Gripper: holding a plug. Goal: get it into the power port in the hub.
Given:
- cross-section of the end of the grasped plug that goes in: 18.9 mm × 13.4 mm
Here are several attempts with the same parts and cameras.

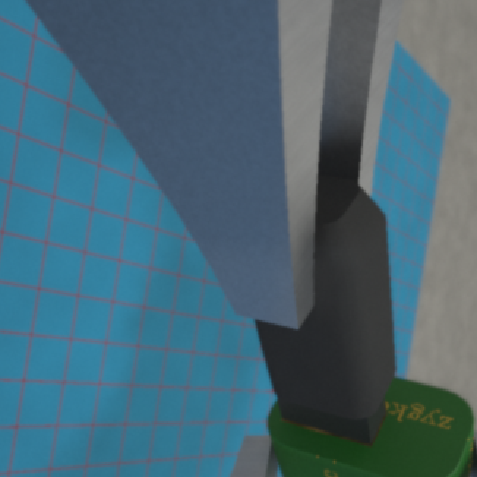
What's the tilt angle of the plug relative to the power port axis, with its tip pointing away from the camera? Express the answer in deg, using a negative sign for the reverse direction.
0

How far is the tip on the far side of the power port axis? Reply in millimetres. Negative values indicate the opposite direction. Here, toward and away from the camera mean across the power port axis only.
0.0

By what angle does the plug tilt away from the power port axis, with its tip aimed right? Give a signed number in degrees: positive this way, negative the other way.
0

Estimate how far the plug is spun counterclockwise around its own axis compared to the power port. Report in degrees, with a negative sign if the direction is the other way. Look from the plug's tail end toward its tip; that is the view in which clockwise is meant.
0

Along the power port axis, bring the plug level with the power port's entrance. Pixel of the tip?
(339, 407)

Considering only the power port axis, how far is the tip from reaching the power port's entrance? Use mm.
0.2 mm

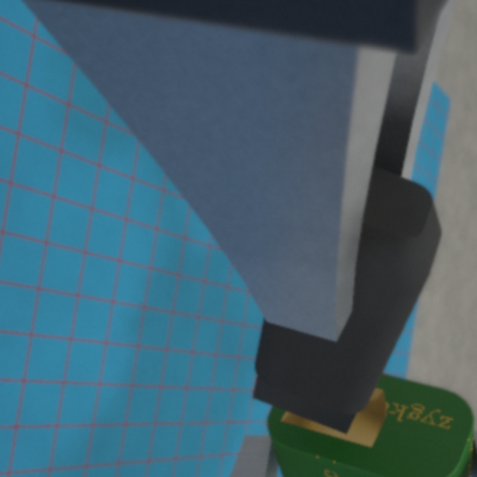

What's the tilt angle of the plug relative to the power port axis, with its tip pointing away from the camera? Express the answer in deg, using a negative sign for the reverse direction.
+11

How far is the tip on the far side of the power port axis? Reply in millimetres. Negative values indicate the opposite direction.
0.0

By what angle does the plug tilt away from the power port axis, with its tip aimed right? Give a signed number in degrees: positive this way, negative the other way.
-17

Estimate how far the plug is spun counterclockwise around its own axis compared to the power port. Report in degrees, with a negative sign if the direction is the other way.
+7

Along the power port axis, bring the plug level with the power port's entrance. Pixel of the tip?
(315, 411)

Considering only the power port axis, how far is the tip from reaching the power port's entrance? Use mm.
7.0 mm

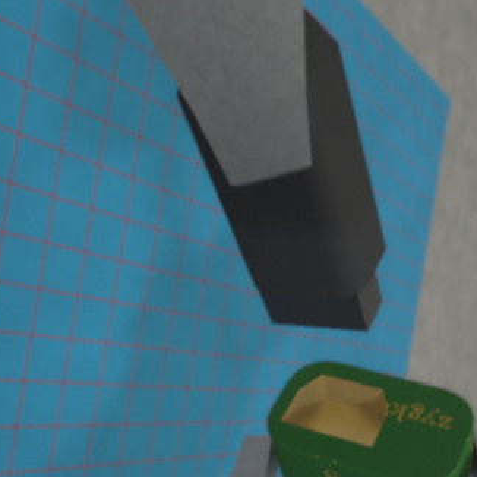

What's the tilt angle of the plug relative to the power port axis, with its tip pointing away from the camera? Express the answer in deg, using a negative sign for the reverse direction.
-4

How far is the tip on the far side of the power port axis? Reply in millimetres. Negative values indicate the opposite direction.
+5.9

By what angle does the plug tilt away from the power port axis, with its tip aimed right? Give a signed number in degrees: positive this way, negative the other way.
+7

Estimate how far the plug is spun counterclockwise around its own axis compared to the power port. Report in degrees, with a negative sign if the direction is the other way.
+3

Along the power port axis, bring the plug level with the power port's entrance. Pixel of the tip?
(344, 383)

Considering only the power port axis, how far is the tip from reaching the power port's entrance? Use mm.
22.4 mm
